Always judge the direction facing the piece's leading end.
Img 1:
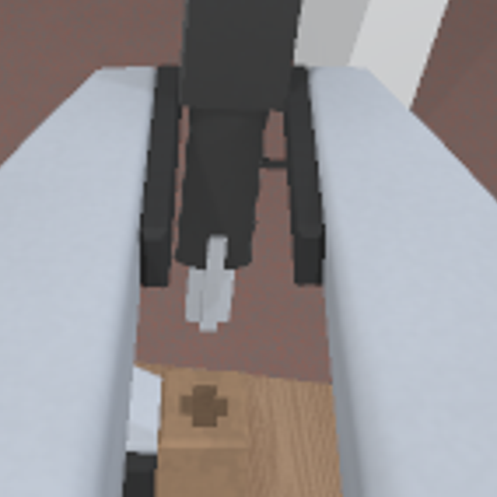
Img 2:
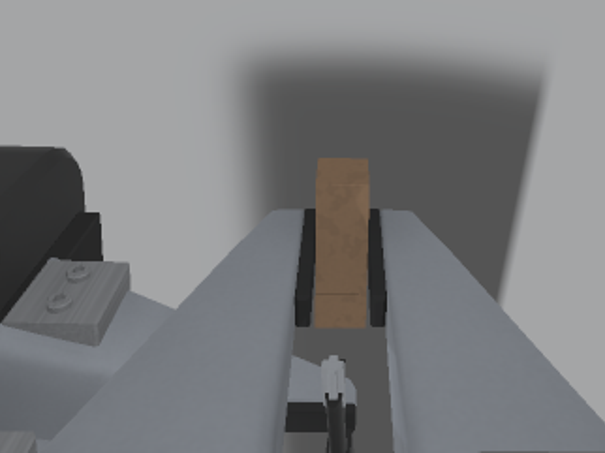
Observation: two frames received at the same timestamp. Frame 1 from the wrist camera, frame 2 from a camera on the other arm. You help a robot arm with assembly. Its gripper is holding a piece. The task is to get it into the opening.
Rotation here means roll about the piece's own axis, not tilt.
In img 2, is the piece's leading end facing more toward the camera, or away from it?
Toward

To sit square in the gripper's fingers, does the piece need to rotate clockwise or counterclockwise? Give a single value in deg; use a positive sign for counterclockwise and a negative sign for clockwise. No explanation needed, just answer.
+5

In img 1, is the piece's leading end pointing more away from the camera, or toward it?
Away

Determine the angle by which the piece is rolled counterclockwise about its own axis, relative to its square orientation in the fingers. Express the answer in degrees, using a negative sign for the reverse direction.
-5
